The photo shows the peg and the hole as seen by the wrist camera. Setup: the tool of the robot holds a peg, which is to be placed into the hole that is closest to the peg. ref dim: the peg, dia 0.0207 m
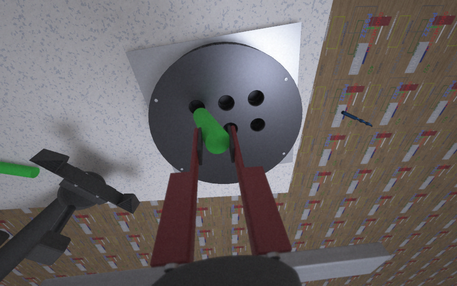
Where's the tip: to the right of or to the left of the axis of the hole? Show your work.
Tip at (201, 115), hole at (196, 108)
Gap along the axis ≈ 27.6 mm
Pushed straight in, it lands at (202, 108)
Its miss has a component of 5.6 px right
Scale that way ≈ 0.72 px/mm
Offset = 5.6 / 0.72 = 7.8 mm
Answer: right
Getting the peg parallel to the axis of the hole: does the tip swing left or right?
right
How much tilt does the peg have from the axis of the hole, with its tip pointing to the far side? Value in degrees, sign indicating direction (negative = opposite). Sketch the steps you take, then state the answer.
Tip at (201, 115)
50 mm back along its center line: (208, 126)
If it were straight, that would be at (198, 135)
The difference has a component of 9.8 px to the near side
At about 0.84 px/mm, that's 9.8 / 0.84 = 11.7 mm
Its rear end leans asin(11.7 / 50) = 14° that way, so its tip points to the far side
Answer: 14
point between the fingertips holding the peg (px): (214, 133)
